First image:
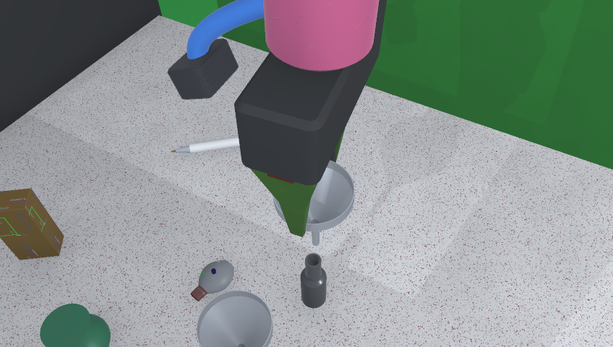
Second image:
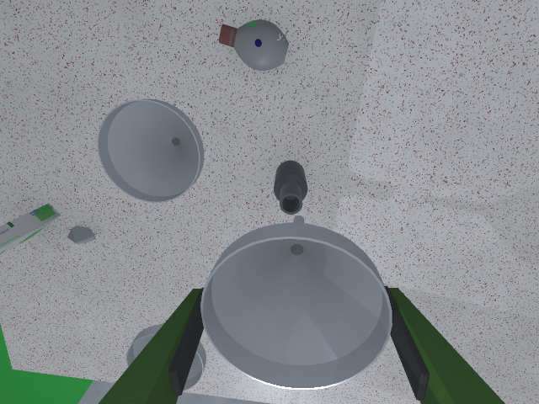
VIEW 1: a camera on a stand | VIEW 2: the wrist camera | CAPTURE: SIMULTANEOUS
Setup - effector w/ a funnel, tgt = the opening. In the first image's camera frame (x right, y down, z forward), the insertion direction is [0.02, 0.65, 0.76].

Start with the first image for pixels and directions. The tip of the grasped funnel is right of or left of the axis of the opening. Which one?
Right

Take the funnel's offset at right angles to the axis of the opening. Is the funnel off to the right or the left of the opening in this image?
The right

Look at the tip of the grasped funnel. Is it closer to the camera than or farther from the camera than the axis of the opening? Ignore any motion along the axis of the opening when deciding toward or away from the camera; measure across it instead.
Farther

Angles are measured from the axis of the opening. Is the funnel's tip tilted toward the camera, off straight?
No.

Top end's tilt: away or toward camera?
toward

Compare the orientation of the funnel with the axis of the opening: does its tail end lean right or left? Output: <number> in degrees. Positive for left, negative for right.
1
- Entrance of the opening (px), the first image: (313, 260)
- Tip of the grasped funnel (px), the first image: (315, 242)
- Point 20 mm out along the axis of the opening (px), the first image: (313, 248)
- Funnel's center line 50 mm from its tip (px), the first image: (314, 212)
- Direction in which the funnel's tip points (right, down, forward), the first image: [0.04, 0.61, 0.79]
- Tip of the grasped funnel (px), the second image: (298, 220)
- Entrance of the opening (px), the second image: (291, 204)
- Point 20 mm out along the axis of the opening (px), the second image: (291, 215)
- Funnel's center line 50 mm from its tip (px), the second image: (296, 266)
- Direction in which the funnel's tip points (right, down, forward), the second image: [0.11, -0.35, 0.93]
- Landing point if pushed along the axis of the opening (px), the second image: (297, 205)
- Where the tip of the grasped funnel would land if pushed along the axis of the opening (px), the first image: (315, 256)
